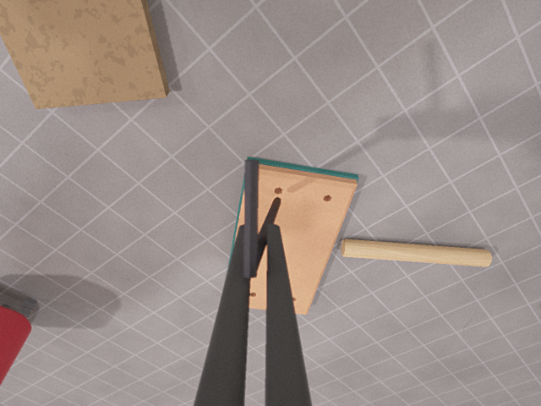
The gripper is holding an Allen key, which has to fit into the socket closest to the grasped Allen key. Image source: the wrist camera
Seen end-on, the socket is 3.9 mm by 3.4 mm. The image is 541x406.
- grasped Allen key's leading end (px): (277,200)
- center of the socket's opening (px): (278,191)
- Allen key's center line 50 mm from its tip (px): (263,236)
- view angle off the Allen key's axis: 14 degrees
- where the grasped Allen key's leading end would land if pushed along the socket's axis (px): (277,191)
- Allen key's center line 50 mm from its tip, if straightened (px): (279,292)
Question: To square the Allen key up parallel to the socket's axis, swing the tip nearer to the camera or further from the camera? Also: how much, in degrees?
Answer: nearer, 24 degrees
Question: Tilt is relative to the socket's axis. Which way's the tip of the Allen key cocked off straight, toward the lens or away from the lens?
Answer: Away
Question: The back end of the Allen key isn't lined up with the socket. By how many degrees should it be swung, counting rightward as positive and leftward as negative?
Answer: +5°
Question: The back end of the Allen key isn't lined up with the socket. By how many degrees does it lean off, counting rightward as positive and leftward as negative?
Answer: -5°
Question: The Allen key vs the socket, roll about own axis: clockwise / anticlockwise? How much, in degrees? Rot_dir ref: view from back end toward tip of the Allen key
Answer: Unclear from this view: somewhere between 2 degrees clockwise and 34 degrees anticlockwise. A closer look or another angle would help.
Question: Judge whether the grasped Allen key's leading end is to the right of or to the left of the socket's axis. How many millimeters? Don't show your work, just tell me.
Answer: left, 0.5 mm
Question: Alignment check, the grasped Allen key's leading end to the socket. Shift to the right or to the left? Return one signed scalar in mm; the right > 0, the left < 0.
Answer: 0.5
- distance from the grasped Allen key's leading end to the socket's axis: 0.5 mm
